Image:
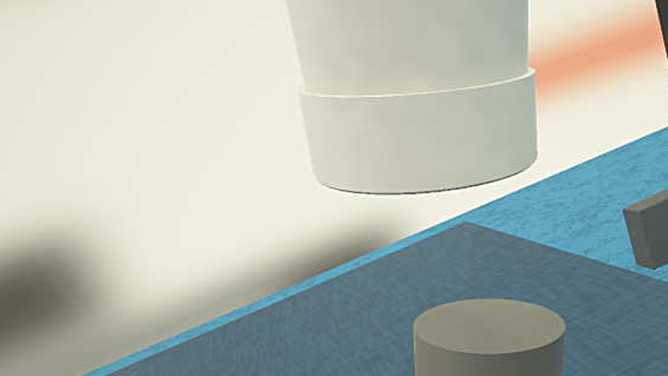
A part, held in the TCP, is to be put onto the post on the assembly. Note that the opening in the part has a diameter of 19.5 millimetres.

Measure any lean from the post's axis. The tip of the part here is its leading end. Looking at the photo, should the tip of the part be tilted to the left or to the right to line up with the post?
To the left.
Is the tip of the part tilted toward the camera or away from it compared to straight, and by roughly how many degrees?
Away from the camera, 5.4°
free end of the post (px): (489, 323)
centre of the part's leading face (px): (426, 164)
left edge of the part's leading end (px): (315, 172)
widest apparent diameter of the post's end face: 152 px
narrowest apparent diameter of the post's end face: 55 px
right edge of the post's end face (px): (564, 322)
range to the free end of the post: 8.1 cm
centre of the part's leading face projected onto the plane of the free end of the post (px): (432, 323)
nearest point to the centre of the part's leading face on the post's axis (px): (489, 164)
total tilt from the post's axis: 6.6°
